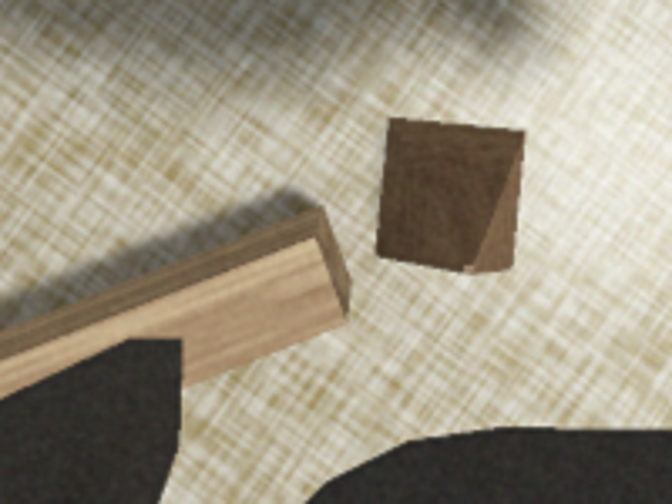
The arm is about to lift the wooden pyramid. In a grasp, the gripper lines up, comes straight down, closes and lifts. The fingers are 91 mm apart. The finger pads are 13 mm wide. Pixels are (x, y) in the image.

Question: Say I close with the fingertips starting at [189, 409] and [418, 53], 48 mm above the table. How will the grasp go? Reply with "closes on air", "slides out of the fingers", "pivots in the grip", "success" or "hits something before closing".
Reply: closes on air
